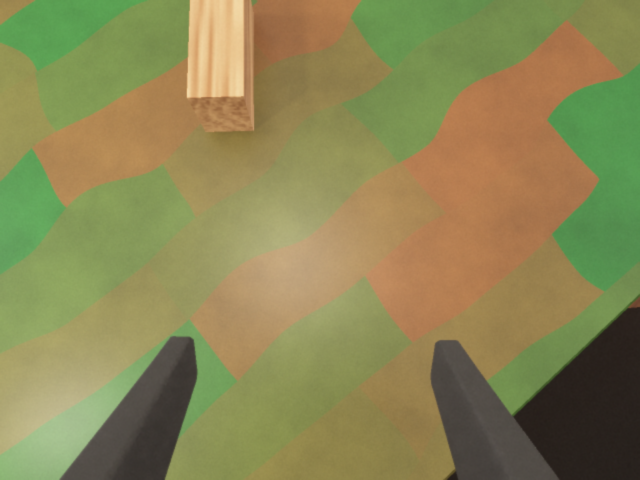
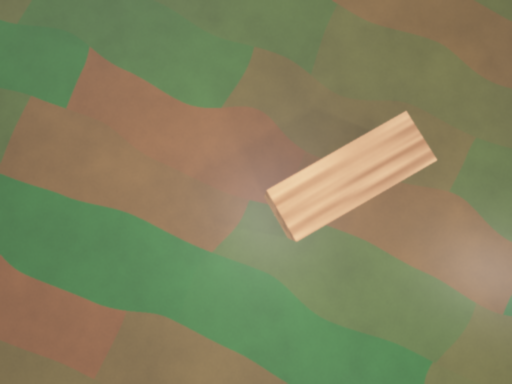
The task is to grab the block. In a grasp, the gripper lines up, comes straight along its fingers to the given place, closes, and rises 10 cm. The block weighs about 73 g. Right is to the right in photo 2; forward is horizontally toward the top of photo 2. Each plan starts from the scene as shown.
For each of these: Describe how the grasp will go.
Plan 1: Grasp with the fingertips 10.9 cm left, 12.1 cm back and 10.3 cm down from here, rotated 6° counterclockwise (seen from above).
The fingers miss it, and close on air.
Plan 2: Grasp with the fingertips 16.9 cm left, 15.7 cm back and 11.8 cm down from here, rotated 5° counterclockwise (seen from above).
It's held firmly, and lifts cleanly.
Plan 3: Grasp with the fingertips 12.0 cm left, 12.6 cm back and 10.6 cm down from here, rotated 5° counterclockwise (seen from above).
It slips out as the fingers close.
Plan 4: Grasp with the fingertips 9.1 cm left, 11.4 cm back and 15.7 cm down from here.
A finger hits the table on the way in.
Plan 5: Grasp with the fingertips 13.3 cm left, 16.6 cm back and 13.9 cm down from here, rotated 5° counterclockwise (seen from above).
A finger hits the block on the way in.
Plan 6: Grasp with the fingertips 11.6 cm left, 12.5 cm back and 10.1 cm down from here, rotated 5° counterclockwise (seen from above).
The fingers miss it, and close on air.
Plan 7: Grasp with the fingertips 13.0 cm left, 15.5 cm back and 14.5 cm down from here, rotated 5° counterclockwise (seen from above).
A finger hits the block on the way in.
